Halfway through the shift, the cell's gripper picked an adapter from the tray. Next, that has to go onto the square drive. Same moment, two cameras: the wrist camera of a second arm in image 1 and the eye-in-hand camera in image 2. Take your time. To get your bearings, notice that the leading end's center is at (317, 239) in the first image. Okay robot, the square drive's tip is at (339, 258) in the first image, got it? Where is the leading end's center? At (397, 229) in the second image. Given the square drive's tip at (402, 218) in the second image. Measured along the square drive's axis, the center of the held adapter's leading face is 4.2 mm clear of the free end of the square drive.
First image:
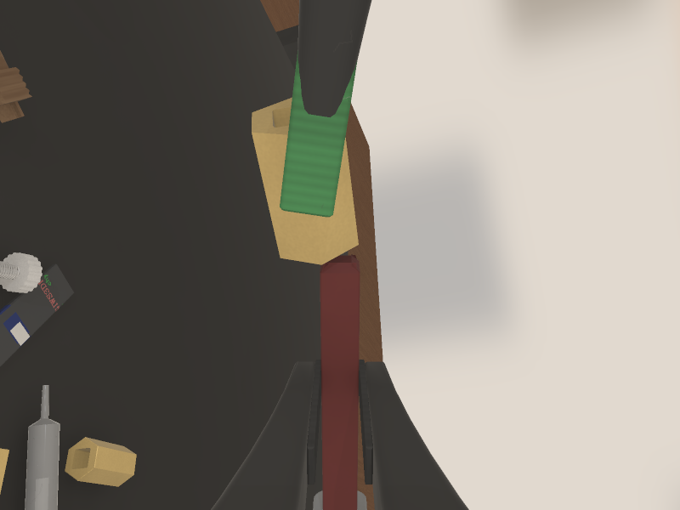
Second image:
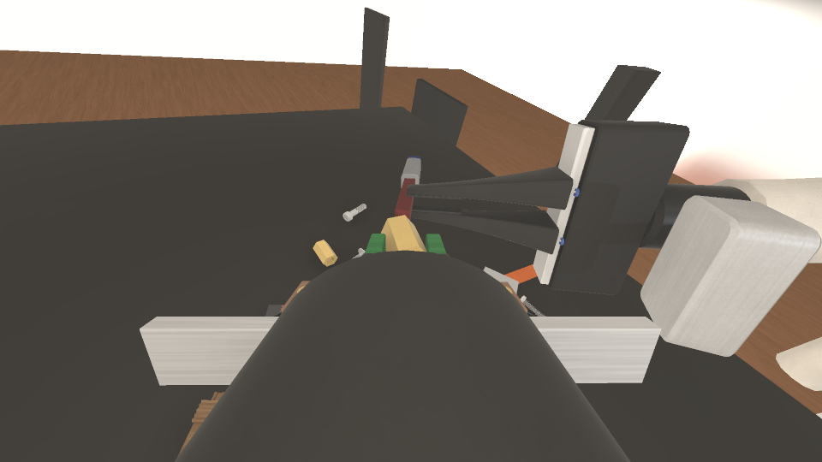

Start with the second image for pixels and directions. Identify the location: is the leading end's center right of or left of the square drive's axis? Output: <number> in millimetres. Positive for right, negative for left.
-1.1
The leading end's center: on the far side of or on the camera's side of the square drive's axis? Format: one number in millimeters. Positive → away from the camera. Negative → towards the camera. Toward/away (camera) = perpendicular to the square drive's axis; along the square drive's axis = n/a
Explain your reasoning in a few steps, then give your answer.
The second image: leading end at (397, 229), square drive at (402, 218)
The first image: leading end at (317, 239), square drive at (339, 258)
Let g be the gap along the axis, d the offset away from the second image's camera, and s the offset to the right in the second image
s ≈ -1.1 mm
In the second image it looks 7.0 mm out along the axis: 0.42 g + 0.91 d + 0.01 s = 7.0
In the first image it looks 4.7 mm out along the axis: 0.95 g + 0.07 d - 0.32 s = 4.7
Solving: g = 4.2 mm, d = 5.8 mm
Answer: 5.8
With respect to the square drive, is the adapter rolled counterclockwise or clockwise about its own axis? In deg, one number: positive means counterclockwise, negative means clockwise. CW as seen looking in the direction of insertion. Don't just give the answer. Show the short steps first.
Across its leading end, its midline runs from (381, 232) to (413, 225)
Matched to the square drive, that would run from (381, 231) to (413, 227)
So it's rolled about 6° counterclockwise
Answer: 6
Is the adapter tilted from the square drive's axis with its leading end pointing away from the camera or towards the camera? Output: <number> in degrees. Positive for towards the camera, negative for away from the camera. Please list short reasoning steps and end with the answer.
Leading end at (397, 229)
20 mm back along its center line: (405, 248)
If it were straight, that would be at (394, 245)
The difference has a component of 1.6 px away from the camera
At about 1.53 px/mm, that's 1.6 / 1.53 = 1.0 mm
Its back end leans asin(1.0 / 20) = 3° that way, so its leading end points towards the camera
Answer: 3
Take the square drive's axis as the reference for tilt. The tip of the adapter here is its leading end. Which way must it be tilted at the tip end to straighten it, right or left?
right
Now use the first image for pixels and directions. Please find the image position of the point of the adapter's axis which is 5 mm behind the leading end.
(314, 222)
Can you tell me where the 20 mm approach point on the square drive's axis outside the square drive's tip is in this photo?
(339, 176)
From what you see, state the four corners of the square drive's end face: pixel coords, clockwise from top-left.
(324, 253), (355, 253), (356, 264), (323, 264)
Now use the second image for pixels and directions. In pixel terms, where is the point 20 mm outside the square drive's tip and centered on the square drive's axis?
(398, 233)
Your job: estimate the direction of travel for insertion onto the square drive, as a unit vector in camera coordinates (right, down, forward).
[0.06, -0.45, 0.89]
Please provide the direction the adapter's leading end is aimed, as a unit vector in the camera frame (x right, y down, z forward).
[-0.24, -0.55, 0.80]
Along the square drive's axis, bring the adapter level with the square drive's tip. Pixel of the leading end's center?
(398, 226)
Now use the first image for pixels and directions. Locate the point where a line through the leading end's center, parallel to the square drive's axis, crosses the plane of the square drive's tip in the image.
(317, 255)
